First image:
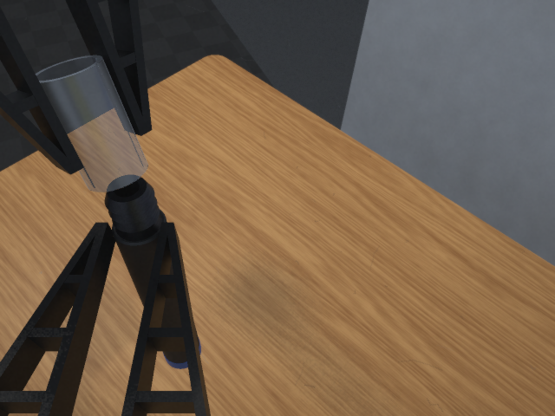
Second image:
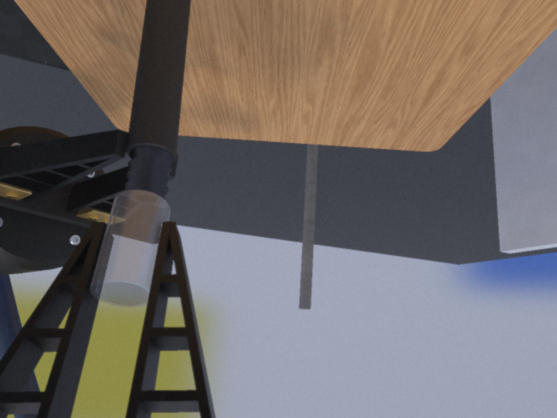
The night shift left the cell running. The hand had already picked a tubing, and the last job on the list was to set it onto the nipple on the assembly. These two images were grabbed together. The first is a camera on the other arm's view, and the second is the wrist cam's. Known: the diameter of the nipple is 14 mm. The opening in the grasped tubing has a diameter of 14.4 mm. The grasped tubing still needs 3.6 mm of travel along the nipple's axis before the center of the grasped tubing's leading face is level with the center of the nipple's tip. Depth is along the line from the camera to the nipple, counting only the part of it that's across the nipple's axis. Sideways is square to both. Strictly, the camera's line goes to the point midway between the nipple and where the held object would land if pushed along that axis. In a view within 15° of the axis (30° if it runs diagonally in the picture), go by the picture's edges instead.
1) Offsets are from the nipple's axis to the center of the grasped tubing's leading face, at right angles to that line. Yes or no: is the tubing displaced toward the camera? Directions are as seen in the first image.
No
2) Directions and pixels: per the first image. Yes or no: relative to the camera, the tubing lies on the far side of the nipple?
Yes
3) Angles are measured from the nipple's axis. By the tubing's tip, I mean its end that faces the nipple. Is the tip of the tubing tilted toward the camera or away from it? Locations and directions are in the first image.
toward
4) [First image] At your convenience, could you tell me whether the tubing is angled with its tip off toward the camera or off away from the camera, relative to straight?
Toward
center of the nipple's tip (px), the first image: (126, 188)
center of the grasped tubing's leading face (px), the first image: (118, 174)
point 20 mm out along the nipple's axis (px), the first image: (106, 130)
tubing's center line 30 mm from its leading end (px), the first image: (66, 68)
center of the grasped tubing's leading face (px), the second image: (142, 206)
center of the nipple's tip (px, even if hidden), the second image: (146, 198)
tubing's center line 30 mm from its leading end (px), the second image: (123, 293)
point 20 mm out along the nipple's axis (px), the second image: (139, 259)
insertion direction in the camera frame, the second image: [0.00, -0.94, 0.34]
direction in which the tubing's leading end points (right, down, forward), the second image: [-0.01, -0.80, 0.60]
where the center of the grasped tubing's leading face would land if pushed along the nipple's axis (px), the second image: (143, 195)
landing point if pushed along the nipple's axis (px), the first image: (121, 184)
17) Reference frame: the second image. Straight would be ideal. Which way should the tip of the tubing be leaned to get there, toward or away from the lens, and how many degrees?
Toward the lens, 16°
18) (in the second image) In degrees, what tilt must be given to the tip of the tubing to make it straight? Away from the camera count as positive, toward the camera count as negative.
-16°
